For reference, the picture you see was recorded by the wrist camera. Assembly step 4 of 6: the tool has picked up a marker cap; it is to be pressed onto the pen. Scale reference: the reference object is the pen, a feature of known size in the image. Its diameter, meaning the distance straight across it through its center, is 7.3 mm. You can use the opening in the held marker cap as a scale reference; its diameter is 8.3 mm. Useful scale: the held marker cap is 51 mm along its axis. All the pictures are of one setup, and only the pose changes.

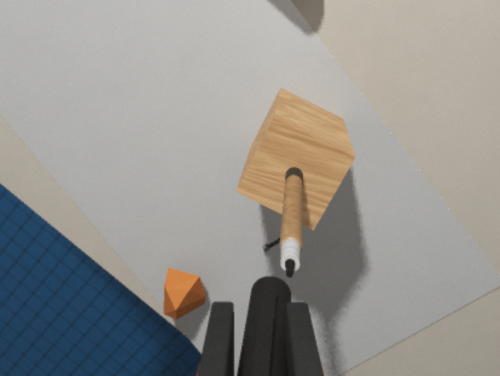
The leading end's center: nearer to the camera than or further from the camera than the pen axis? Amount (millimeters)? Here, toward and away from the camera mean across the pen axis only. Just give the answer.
nearer, 0.2 mm
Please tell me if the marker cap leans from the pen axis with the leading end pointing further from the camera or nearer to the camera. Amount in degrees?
0 degrees
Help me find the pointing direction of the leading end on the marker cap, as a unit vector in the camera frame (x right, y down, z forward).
[0.13, -0.20, 0.97]

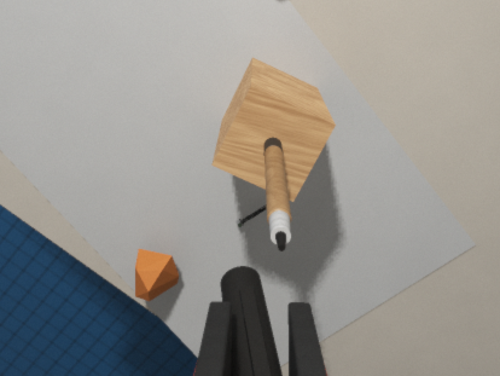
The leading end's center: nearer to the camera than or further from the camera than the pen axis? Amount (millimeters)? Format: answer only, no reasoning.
further, 8.9 mm
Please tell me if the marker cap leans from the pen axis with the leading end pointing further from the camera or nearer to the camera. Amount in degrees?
nearer, 8 degrees
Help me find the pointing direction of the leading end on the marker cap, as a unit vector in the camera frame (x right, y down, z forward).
[-0.12, -0.37, 0.92]

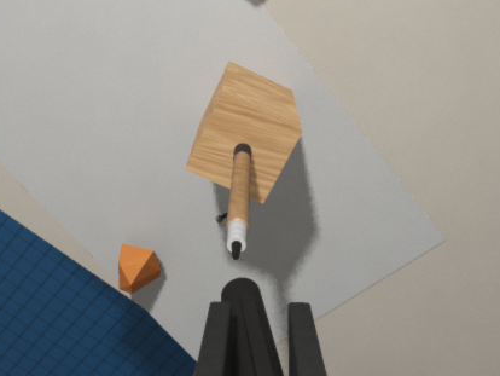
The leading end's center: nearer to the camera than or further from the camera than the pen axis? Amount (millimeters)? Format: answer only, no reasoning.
further, 4.4 mm
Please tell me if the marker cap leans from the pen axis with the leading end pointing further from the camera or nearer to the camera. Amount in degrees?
further, 6 degrees
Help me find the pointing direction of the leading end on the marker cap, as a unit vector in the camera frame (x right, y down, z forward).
[-0.12, -0.17, 0.98]
